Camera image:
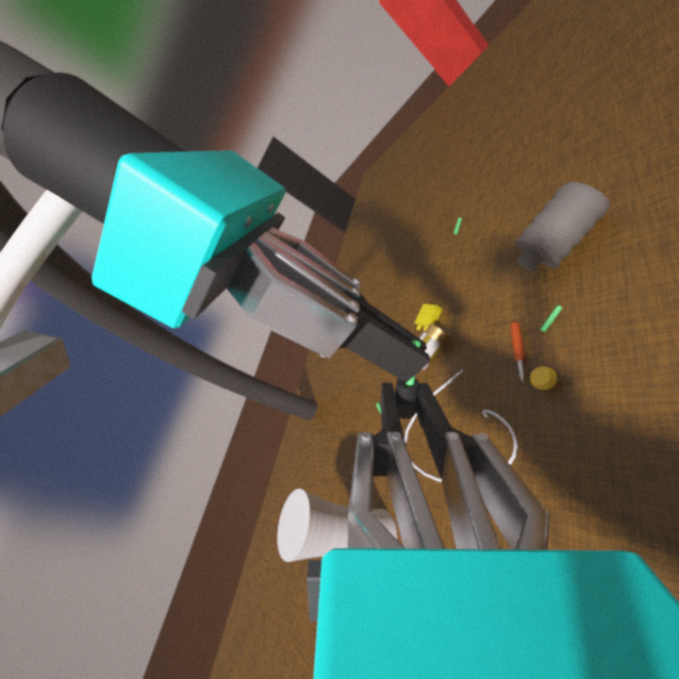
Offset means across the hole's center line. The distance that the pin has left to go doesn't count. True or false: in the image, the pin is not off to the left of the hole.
True
